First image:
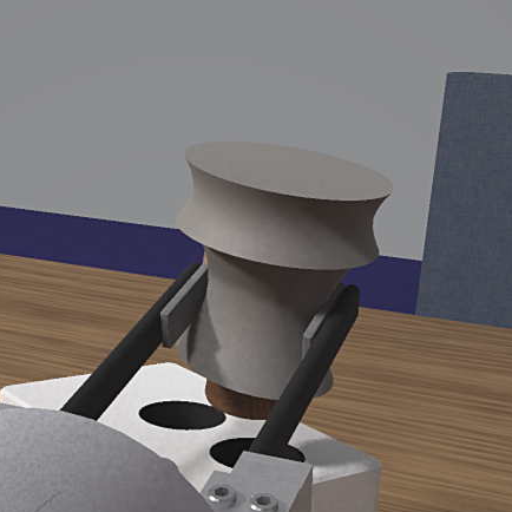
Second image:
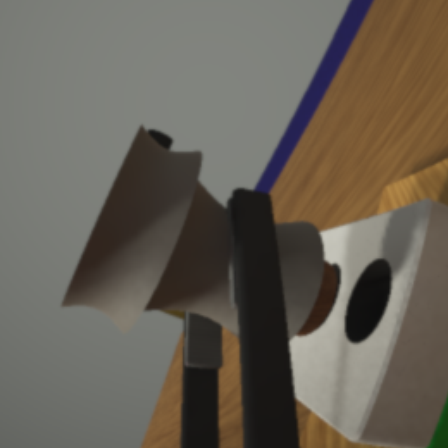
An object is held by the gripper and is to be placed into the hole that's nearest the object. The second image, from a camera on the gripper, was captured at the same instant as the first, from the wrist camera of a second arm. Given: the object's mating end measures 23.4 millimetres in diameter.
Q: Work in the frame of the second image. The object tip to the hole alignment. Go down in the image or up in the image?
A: up
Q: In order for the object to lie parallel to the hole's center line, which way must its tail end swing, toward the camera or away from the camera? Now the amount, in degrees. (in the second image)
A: 8° away
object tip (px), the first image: (246, 401)
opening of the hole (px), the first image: (257, 454)
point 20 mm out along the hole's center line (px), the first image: (263, 385)
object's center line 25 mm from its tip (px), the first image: (262, 315)
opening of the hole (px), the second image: (367, 300)
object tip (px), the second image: (313, 298)
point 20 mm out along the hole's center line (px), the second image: (306, 281)
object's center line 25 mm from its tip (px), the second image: (235, 271)
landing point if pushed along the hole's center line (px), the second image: (360, 313)
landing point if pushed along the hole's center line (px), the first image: (242, 455)
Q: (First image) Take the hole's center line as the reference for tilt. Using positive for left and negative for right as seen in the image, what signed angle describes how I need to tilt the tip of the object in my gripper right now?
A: -5°
